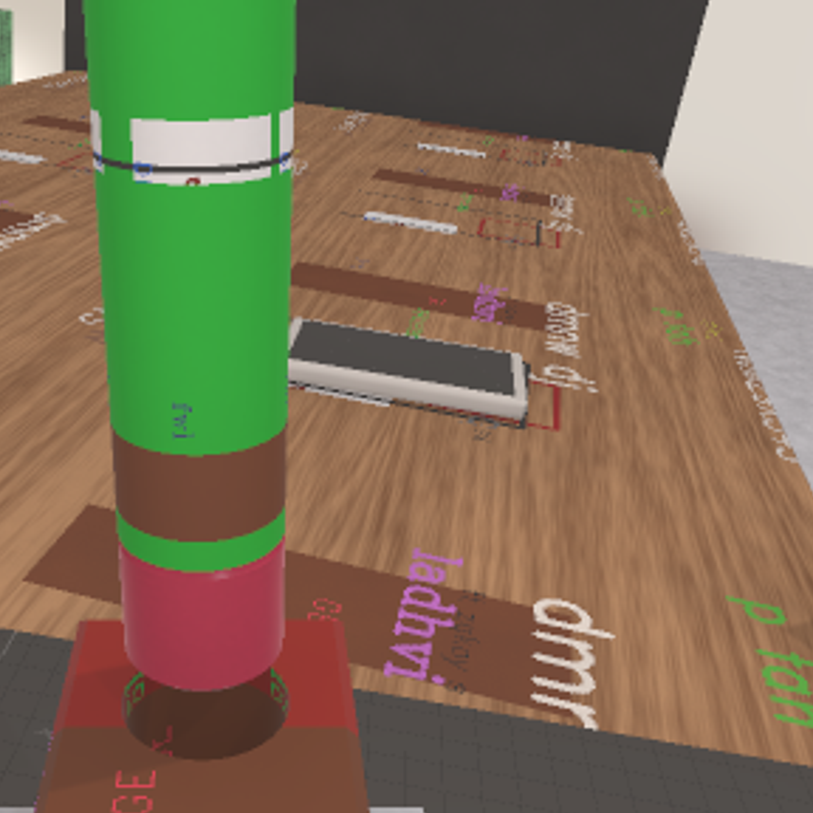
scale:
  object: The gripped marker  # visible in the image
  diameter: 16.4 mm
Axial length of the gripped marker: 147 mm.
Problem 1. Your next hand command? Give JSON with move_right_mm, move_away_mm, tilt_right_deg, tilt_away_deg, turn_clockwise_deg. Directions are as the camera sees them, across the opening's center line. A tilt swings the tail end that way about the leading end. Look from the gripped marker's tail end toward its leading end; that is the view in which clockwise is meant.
{"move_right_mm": 0.0, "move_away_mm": -0.2, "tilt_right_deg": 0, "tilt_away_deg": 0, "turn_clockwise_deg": 0}
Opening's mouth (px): (205, 700)
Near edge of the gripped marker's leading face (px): (205, 691)
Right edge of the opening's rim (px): (289, 697)
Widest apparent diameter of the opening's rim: 169 px
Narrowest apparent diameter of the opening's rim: 112 px
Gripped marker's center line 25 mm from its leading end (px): (199, 430)
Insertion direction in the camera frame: [0.00, 0.89, 0.45]
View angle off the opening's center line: 50°
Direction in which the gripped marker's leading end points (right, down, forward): [0.00, 0.89, 0.45]
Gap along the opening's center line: 7.0 mm
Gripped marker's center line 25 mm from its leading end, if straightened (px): (199, 430)
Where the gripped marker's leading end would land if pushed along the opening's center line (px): (205, 698)
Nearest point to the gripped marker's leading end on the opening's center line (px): (204, 647)
